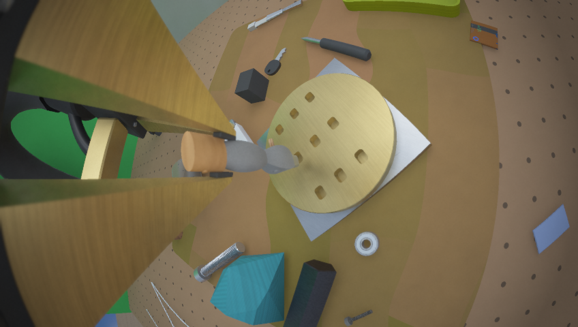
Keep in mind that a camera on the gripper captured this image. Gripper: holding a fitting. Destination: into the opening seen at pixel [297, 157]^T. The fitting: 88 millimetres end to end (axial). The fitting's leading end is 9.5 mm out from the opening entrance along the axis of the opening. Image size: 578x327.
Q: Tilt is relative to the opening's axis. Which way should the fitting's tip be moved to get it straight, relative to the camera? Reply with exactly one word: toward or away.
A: toward

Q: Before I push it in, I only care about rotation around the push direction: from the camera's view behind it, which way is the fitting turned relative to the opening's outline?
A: Clockwise

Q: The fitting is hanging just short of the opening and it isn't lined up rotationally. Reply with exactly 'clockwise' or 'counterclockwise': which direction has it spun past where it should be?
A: clockwise

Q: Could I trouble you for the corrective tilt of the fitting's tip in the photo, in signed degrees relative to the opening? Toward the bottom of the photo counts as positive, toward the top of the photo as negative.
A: +6°

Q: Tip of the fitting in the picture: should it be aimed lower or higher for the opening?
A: lower

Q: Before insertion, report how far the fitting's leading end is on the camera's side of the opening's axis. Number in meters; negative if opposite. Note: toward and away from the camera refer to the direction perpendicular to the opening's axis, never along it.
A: 0.0059

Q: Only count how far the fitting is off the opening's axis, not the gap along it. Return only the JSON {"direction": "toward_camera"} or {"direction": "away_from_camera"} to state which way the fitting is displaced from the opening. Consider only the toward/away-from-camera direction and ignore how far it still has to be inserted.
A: {"direction": "toward_camera"}

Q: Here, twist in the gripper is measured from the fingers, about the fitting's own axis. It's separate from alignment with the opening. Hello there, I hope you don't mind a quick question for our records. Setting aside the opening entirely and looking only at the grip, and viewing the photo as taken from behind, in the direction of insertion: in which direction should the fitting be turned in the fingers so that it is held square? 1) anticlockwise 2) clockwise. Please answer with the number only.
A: 2

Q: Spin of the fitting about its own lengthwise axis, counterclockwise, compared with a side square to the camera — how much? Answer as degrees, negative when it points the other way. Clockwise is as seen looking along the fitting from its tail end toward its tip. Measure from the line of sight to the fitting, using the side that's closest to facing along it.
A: 23
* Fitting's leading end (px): (295, 161)
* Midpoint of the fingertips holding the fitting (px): (231, 156)
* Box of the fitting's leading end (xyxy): [290, 155, 299, 168]
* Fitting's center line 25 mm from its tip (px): (275, 159)
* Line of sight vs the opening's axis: 37°
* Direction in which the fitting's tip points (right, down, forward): [0.52, 0.04, 0.85]
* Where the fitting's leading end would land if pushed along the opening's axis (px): (302, 163)
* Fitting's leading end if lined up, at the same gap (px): (290, 155)
